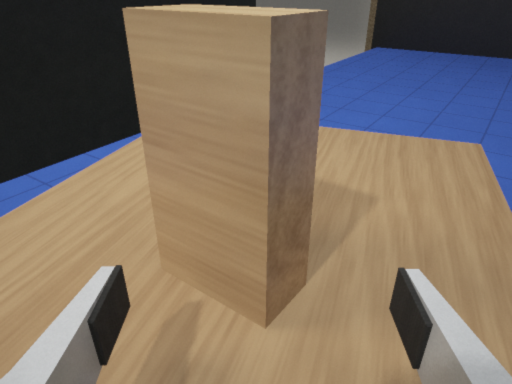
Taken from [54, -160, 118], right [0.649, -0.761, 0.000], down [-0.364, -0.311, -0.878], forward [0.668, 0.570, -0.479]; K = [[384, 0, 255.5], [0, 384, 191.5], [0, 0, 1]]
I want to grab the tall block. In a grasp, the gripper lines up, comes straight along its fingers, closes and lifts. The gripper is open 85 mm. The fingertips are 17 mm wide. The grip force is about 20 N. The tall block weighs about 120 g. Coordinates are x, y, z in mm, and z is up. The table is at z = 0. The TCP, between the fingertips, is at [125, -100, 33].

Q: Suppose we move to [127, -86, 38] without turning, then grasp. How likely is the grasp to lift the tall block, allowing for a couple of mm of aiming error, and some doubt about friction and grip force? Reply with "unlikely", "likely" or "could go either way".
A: unlikely
